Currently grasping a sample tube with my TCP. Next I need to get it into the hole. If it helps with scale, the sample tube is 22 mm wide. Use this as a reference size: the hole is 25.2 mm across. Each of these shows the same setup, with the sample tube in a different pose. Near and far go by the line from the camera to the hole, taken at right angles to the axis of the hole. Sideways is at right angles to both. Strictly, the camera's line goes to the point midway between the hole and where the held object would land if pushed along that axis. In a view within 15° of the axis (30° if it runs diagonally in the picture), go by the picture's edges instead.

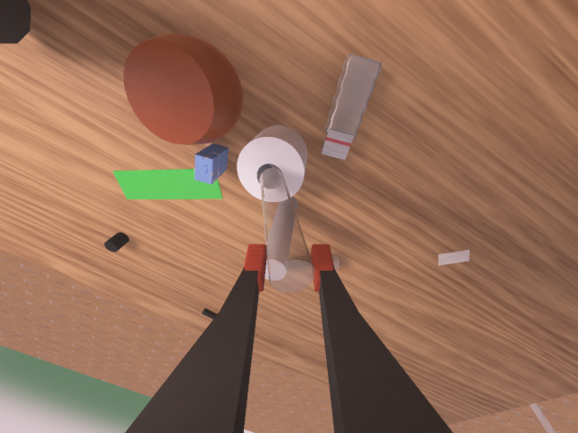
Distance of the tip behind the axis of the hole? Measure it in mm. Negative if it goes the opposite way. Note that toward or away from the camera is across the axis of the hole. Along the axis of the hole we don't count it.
-1.7
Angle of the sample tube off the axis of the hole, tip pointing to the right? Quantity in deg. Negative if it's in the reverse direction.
-14
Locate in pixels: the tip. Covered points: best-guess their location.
[271, 179]
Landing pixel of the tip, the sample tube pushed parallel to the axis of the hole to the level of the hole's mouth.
[273, 176]

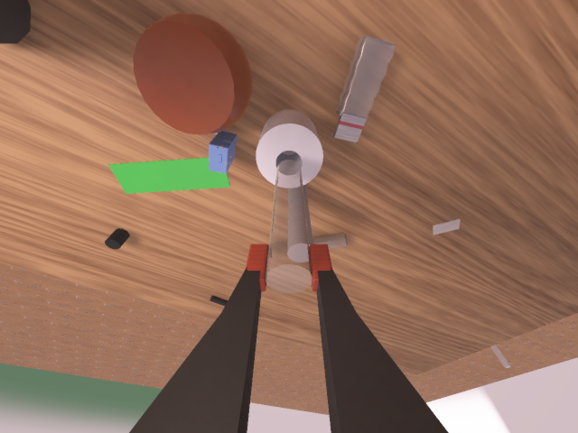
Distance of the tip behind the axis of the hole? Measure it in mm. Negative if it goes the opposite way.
0.0
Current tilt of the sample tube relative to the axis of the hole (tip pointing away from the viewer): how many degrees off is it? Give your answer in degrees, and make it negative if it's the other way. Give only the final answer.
0
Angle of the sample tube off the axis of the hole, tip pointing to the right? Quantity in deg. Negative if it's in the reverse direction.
0
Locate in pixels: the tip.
[289, 170]
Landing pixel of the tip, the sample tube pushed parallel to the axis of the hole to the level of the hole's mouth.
[289, 163]

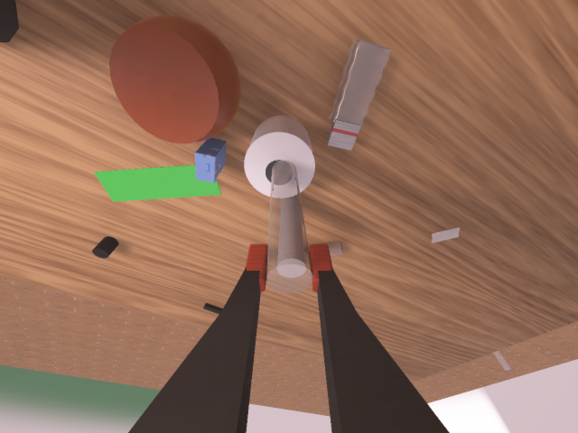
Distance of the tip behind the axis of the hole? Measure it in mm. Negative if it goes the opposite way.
-2.5
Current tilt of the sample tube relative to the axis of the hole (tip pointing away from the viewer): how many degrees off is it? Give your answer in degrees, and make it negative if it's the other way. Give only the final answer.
0
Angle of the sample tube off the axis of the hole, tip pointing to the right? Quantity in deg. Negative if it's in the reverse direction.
-2
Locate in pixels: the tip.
[284, 171]
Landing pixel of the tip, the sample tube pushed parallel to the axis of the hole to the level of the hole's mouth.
[284, 170]

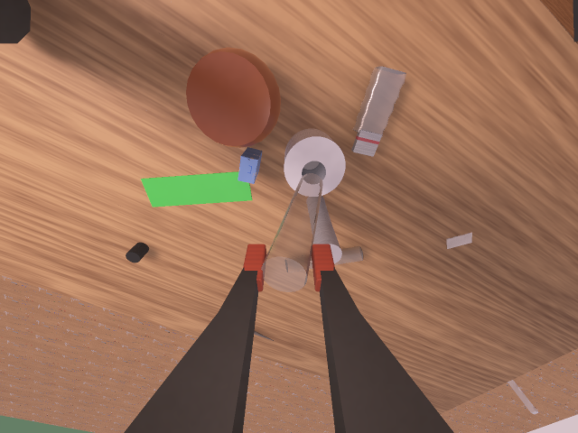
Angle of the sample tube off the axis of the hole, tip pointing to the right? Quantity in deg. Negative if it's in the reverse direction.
11
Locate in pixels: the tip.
[311, 184]
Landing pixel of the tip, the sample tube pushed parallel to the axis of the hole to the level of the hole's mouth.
[308, 173]

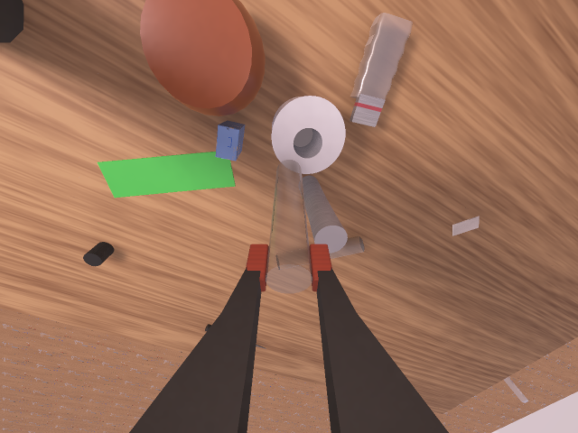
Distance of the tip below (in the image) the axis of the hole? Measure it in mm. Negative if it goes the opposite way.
22.8
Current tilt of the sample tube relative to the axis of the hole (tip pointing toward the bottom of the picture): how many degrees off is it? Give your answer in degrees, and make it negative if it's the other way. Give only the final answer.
-9
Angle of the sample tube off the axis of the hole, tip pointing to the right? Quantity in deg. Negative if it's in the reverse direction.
4
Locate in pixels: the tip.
[289, 170]
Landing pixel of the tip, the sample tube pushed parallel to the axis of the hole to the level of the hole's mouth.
[288, 170]

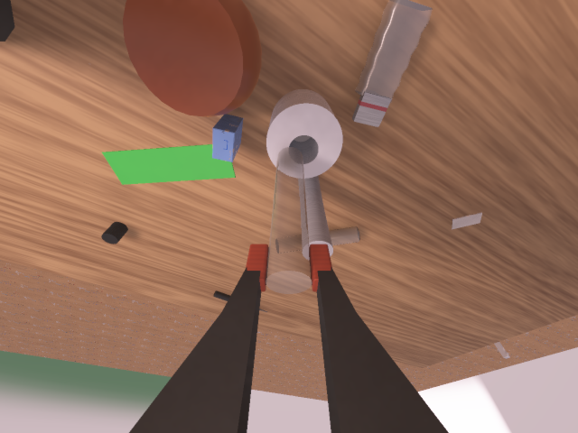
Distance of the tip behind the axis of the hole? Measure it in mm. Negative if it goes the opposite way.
5.8
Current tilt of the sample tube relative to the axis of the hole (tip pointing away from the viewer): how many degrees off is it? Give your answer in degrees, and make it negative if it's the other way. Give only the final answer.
-5
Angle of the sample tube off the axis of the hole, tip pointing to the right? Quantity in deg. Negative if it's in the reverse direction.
1
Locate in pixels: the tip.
[290, 158]
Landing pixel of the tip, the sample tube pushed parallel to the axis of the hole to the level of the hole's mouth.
[290, 157]

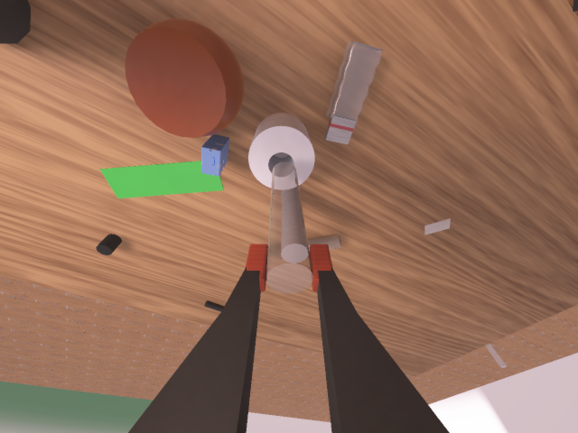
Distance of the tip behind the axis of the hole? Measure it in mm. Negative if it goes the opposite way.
-0.1
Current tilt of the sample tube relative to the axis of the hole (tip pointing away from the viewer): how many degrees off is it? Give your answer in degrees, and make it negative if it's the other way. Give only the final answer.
0
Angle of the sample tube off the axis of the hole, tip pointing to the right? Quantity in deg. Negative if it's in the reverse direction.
-1
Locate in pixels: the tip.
[284, 172]
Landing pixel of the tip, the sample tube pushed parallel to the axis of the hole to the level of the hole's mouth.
[284, 165]

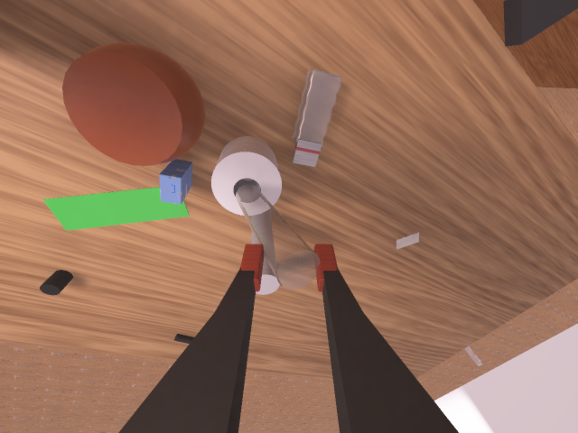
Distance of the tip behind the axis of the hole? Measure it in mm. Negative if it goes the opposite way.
3.2
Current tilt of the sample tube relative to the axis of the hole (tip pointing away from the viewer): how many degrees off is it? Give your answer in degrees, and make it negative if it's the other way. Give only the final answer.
10
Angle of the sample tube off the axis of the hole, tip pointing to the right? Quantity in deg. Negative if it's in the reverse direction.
-12
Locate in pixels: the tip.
[247, 195]
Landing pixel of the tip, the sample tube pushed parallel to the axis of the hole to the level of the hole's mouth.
[247, 194]
